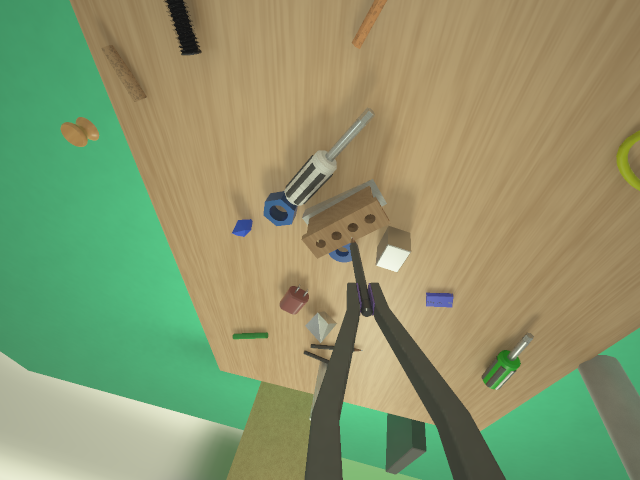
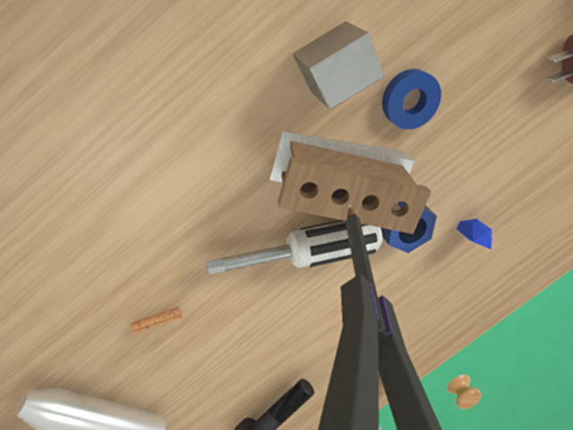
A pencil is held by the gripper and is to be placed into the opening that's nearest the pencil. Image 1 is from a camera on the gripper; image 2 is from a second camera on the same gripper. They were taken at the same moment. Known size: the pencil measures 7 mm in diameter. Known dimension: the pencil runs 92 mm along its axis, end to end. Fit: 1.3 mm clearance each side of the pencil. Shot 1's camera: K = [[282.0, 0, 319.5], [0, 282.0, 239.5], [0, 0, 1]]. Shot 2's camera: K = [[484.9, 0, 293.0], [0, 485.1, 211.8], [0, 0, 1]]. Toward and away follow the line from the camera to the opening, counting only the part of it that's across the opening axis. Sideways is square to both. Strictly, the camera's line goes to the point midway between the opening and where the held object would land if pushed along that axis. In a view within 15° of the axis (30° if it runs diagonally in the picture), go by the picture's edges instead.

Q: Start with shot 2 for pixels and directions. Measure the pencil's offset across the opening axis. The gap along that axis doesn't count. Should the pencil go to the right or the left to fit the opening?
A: It should go to the left.
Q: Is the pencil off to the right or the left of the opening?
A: It's off to the right.
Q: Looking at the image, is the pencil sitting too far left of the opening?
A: No
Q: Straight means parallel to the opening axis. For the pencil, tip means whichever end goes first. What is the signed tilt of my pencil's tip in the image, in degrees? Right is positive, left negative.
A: 5°
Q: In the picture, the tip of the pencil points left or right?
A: right
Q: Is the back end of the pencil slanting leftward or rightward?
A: It slants leftward.
